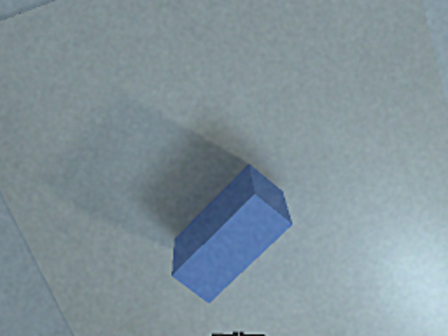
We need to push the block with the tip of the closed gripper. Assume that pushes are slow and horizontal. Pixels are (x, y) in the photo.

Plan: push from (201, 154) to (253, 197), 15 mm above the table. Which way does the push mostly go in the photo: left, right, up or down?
right

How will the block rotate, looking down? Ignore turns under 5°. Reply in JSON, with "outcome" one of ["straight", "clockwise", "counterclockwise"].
{"outcome": "clockwise"}
